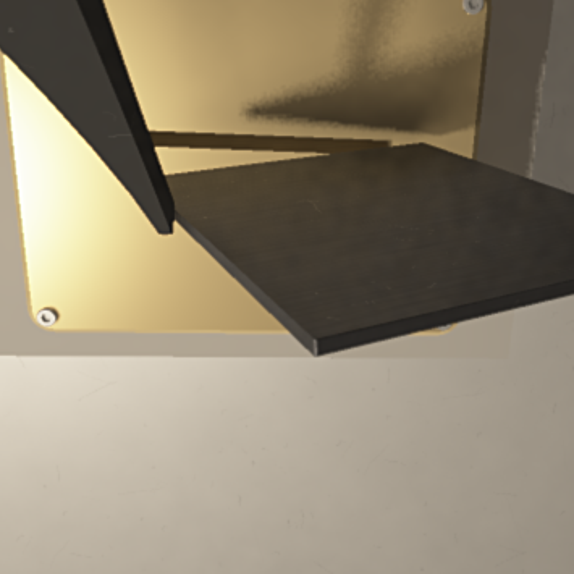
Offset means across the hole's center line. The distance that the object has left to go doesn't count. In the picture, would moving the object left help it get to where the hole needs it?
Yes
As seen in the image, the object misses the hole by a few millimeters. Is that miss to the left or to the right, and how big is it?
To the right, 10 mm
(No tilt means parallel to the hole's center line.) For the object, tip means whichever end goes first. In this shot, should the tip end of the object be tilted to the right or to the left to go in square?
It should be tilted to the right.
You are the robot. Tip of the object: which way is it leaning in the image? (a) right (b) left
b
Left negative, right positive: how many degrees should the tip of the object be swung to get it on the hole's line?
22°
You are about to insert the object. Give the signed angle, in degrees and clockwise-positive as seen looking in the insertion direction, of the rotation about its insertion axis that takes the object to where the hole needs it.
+5°
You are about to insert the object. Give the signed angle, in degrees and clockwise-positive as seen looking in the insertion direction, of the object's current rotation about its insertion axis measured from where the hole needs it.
-5°
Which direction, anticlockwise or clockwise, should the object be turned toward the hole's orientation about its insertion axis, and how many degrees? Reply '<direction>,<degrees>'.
clockwise,5
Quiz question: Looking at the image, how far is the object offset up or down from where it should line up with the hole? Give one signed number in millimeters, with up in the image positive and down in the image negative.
-1 mm
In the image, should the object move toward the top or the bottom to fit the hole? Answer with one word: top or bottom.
top
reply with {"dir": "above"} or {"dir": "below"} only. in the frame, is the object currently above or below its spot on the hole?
{"dir": "below"}
